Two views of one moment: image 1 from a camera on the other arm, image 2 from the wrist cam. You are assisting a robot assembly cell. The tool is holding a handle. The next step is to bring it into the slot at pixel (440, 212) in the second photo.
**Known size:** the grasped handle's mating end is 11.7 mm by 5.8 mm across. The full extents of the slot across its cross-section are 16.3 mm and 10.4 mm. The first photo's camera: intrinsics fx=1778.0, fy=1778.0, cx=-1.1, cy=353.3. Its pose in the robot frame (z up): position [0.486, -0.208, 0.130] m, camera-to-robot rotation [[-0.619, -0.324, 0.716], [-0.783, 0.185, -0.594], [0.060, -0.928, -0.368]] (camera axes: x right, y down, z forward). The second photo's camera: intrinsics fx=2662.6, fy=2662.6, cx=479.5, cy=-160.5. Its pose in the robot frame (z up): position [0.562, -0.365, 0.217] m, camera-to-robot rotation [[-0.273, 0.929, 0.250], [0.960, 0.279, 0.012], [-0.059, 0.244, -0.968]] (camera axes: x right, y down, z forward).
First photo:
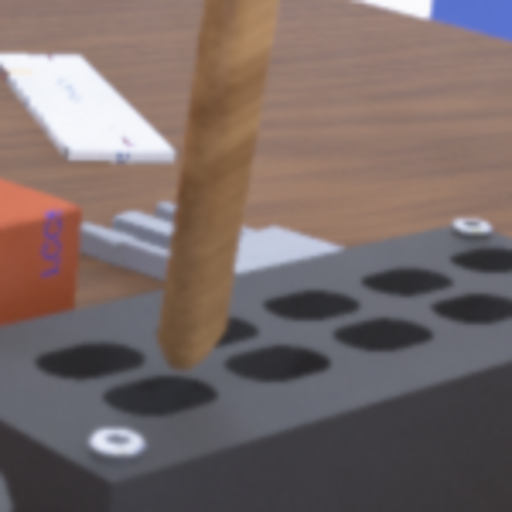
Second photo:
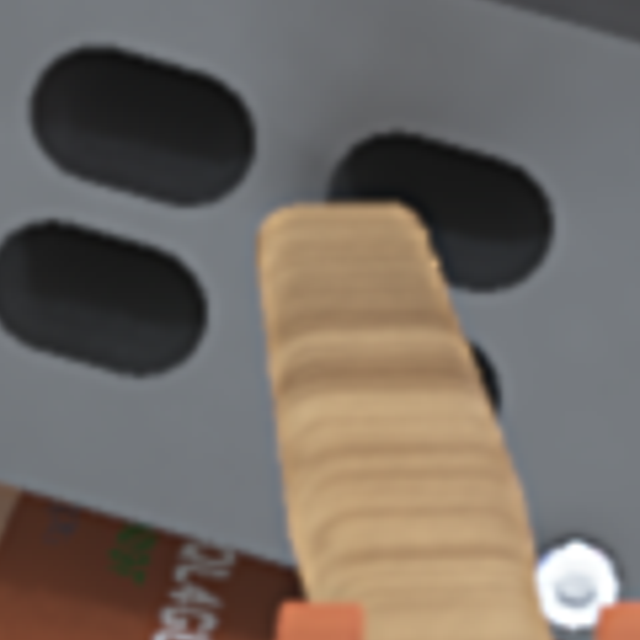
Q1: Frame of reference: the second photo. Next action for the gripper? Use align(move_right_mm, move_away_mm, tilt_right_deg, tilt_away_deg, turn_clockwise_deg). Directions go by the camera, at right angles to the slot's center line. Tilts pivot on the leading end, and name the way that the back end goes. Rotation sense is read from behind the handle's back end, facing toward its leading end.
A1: align(6.6, -1.9, -8, 10, 15)

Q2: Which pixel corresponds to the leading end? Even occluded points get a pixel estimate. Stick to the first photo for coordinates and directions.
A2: (187, 357)

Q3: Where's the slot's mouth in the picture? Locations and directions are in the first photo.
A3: (160, 395)

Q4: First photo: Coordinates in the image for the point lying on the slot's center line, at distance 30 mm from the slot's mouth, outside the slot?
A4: (183, 168)

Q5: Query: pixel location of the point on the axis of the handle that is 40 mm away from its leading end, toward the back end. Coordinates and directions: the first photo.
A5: (230, 77)

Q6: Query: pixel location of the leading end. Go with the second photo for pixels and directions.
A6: (337, 232)

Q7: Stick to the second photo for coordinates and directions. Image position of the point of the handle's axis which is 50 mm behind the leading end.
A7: (400, 485)

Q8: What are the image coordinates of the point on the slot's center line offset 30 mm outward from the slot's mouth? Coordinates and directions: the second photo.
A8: (403, 405)

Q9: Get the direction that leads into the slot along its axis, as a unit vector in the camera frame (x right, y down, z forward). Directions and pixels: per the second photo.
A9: [0.06, -0.24, 0.97]

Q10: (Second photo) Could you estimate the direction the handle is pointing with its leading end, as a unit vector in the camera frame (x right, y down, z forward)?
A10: [-0.12, -0.11, 0.99]

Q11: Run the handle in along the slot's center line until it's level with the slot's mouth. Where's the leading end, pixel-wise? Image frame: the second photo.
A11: (342, 215)

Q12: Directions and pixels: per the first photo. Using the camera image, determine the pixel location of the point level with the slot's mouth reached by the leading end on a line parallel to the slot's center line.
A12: (185, 379)

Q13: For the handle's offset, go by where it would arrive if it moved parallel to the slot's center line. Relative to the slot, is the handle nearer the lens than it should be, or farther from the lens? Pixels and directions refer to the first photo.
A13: Farther

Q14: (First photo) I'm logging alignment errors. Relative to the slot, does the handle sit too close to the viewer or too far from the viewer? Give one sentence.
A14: It sits too far from the viewer.

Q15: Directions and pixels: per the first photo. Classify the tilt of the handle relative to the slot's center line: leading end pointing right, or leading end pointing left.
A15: Left
